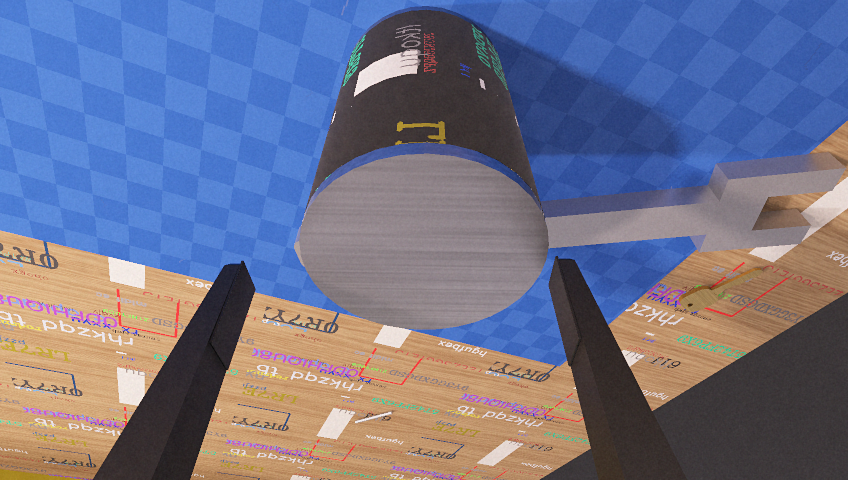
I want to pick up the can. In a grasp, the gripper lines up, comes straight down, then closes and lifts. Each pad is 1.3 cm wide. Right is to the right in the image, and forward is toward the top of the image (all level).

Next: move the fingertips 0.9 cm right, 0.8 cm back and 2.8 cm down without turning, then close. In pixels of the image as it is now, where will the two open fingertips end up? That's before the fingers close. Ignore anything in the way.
[301, 232] and [555, 227]

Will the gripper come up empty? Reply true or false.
false
